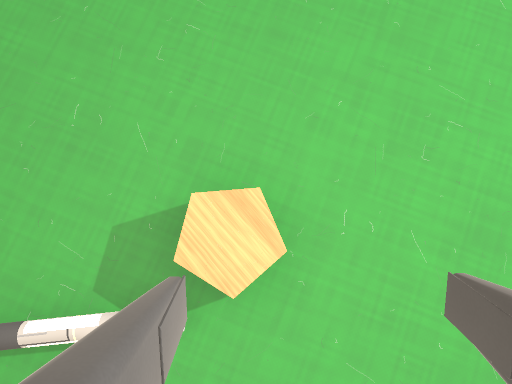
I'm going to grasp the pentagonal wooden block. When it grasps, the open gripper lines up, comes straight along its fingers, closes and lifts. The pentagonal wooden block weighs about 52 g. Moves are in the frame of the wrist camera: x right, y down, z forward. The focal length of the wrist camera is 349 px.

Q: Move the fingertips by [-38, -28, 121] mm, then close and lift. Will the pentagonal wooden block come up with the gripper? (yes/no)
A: yes

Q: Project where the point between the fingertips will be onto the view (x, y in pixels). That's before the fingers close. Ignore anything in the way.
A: [229, 200]

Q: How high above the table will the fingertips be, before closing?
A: 8 mm

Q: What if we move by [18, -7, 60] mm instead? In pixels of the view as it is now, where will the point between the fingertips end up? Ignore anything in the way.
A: [332, 245]

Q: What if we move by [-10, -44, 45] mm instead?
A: [278, 169]
